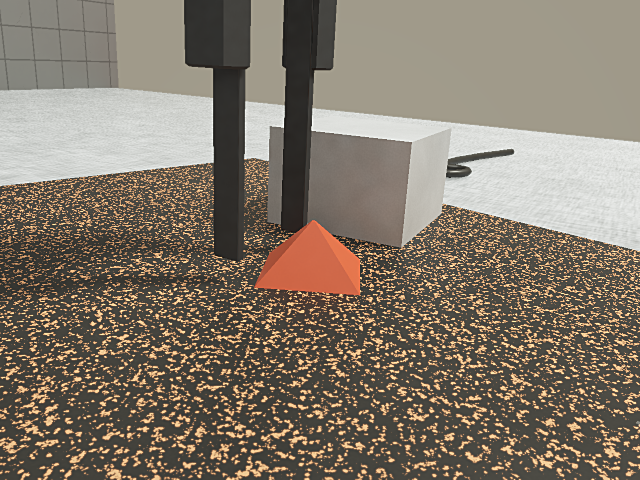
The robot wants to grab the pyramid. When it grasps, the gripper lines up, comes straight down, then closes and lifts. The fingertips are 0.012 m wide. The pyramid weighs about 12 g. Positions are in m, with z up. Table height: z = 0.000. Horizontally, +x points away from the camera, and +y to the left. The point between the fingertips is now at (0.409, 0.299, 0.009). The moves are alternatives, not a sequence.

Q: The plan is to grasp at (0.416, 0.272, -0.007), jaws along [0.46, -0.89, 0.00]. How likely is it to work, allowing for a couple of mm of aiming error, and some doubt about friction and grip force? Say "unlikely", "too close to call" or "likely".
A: unlikely

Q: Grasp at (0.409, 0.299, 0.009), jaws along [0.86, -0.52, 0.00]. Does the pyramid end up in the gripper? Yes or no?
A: No

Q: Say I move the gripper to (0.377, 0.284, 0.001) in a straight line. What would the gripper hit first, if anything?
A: The pyramid
